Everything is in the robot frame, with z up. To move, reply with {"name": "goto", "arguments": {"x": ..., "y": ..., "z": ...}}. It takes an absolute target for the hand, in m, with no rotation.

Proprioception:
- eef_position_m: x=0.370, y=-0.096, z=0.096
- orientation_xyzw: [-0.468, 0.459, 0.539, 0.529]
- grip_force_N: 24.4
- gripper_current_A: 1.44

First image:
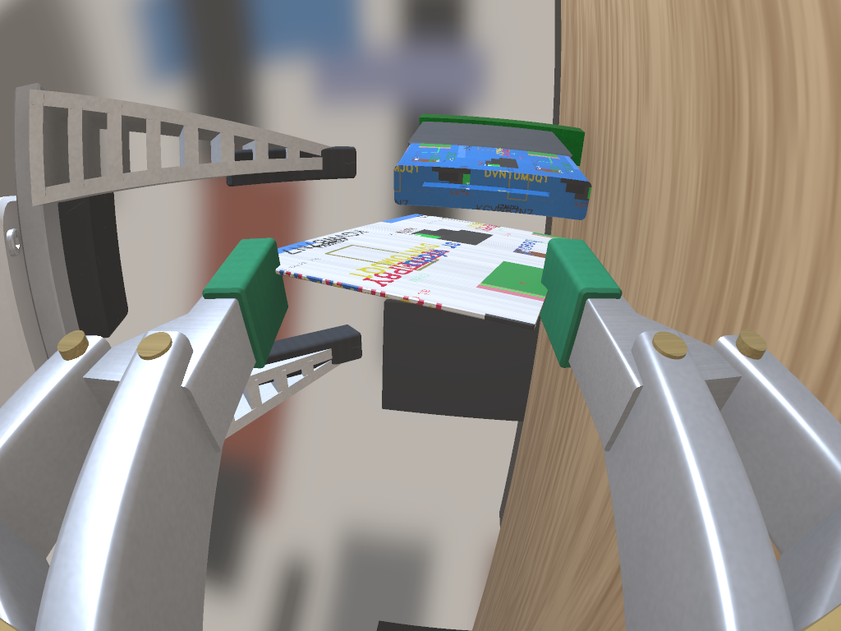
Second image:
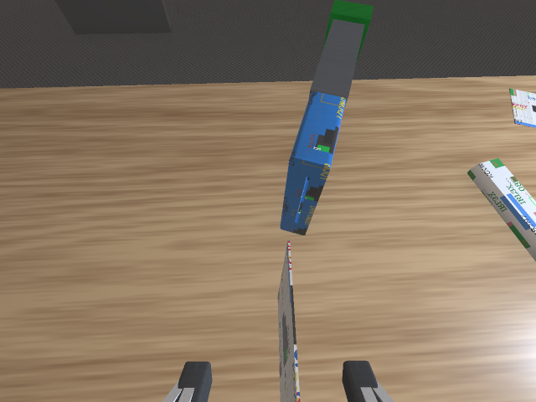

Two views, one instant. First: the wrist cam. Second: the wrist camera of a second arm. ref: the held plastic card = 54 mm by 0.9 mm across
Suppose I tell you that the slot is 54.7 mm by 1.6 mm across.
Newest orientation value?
[-0.468, 0.459, 0.539, 0.529]
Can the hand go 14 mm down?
{"name": "goto", "arguments": {"x": 0.370, "y": -0.096, "z": 0.082}}
